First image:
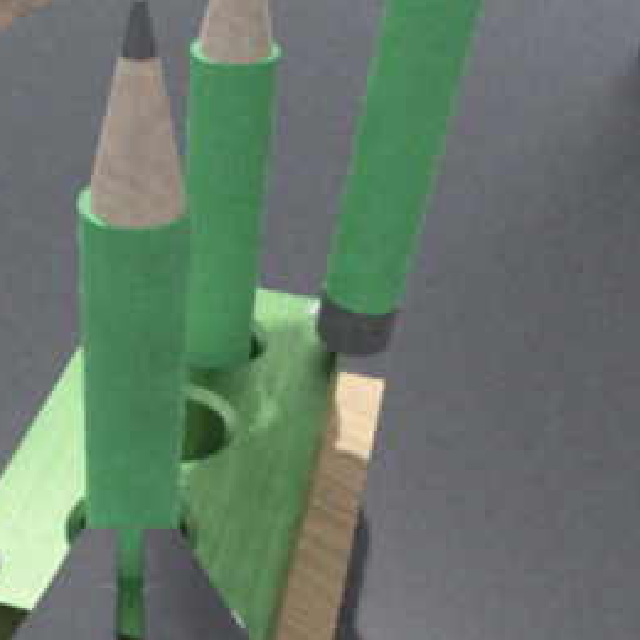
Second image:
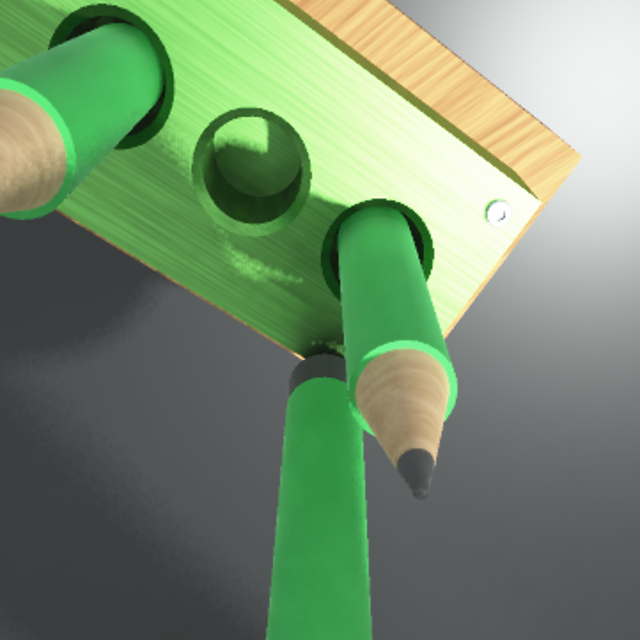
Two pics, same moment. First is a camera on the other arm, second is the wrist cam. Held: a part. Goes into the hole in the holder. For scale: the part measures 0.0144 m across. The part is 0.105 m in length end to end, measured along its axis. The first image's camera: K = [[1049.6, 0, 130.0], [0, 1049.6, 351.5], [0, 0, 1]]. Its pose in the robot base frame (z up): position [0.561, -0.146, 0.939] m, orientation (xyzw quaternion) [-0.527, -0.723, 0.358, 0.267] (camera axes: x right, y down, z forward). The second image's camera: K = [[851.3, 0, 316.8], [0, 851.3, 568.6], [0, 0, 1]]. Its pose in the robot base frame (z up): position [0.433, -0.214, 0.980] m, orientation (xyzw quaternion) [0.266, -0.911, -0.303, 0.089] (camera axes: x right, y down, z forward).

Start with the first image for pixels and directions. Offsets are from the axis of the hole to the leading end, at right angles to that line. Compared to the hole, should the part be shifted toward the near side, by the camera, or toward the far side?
Toward the near side, 28.1 mm.
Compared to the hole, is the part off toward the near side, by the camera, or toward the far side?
Toward the far side, 28.1 mm.
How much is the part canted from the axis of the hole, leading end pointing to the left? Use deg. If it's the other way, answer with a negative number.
4
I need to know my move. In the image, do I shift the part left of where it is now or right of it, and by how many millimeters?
Left of it, 29.7 mm
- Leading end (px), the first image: (351, 337)
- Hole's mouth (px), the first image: (178, 421)
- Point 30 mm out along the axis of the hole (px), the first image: (184, 278)
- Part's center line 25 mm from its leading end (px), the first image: (379, 224)
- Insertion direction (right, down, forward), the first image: [-0.01, 0.80, 0.60]
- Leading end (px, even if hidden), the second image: (324, 384)
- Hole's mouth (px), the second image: (251, 174)
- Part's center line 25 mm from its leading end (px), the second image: (323, 452)
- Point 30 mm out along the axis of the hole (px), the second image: (239, 220)
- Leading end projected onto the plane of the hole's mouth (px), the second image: (324, 380)
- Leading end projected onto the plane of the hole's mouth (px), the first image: (349, 346)
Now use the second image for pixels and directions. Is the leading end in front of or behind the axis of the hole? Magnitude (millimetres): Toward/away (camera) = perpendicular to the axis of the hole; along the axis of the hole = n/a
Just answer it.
Behind, 37.4 mm
